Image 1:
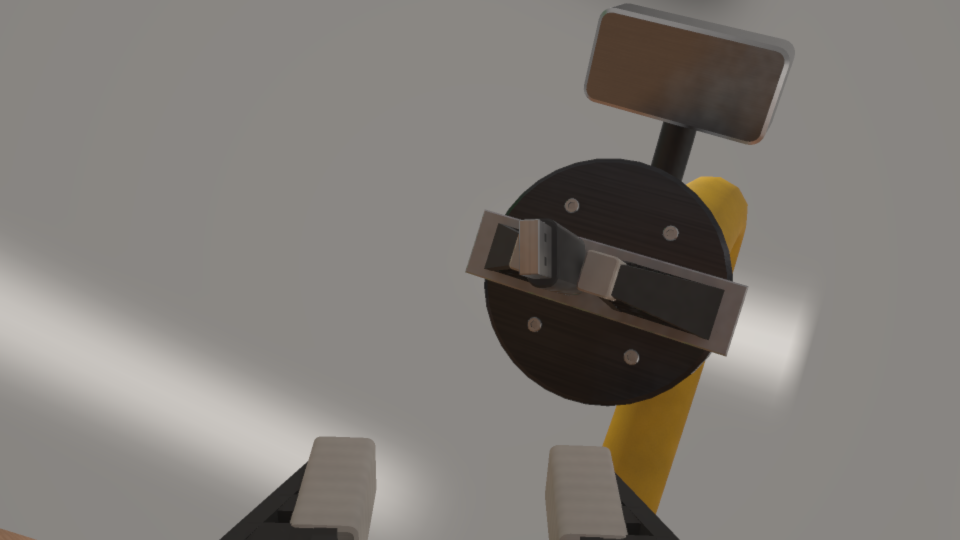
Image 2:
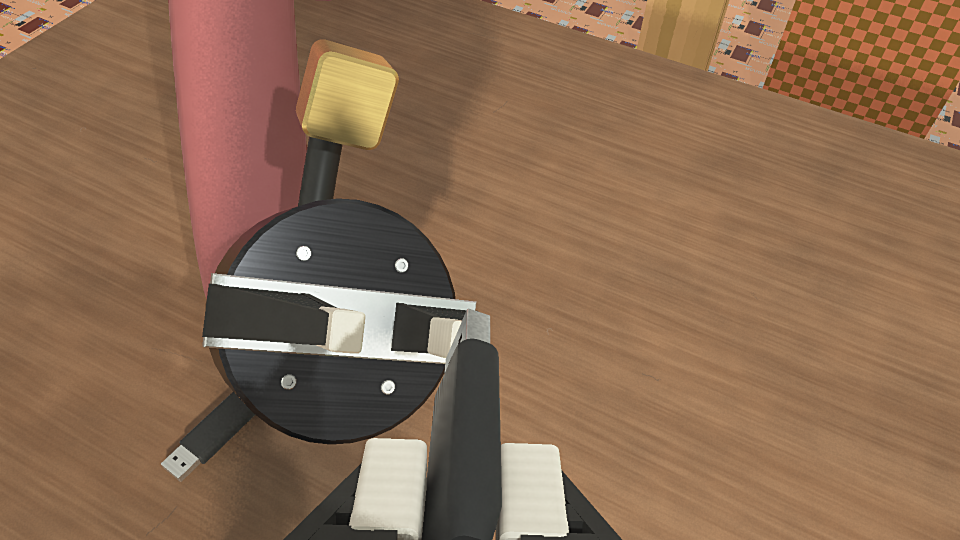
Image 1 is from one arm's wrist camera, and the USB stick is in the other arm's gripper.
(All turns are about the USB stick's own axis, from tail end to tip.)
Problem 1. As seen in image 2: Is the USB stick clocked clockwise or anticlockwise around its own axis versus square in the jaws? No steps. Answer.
Clockwise
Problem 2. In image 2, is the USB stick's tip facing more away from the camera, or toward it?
Away
